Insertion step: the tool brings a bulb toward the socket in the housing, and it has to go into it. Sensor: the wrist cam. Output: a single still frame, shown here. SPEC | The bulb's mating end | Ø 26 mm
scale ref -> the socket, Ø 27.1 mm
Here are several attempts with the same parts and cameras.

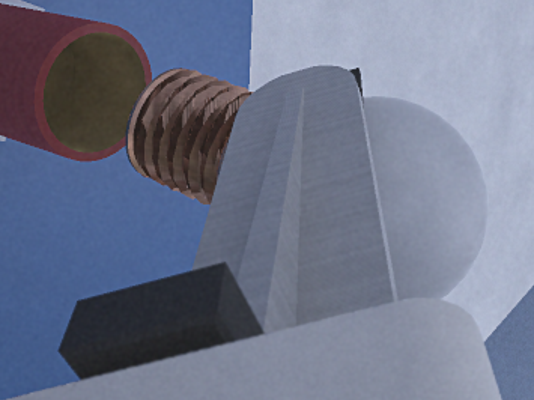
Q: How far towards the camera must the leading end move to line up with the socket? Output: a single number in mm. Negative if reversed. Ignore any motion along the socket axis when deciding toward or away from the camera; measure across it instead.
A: 6.8

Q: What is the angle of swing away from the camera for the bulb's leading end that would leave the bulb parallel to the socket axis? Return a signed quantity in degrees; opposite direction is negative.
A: 6.6

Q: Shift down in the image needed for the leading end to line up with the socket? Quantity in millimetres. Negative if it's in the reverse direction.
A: -2.3
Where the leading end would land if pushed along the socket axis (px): (118, 109)

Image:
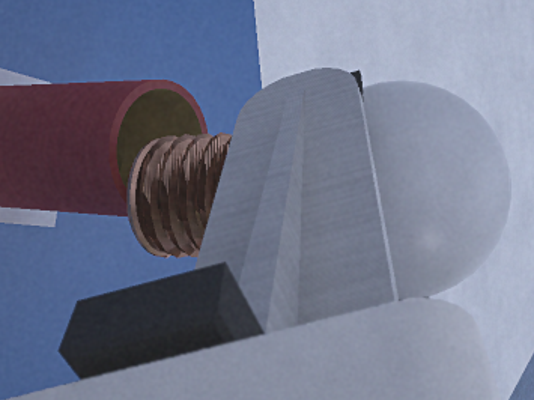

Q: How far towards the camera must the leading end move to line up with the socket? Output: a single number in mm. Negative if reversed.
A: -5.4

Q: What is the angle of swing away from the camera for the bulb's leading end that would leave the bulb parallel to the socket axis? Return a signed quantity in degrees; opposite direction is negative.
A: 11.4

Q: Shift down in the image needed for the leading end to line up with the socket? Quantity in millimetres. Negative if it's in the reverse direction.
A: -10.4
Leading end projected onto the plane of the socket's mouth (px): (142, 195)
